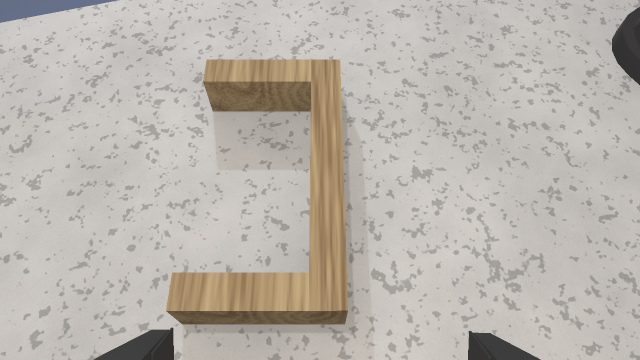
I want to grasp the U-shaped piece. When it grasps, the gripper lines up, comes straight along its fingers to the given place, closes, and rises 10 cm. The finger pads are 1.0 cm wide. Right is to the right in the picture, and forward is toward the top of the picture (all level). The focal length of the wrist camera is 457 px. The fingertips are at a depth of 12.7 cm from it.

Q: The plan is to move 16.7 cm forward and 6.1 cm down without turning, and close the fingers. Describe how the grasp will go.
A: The fingers miss it, and close on air.
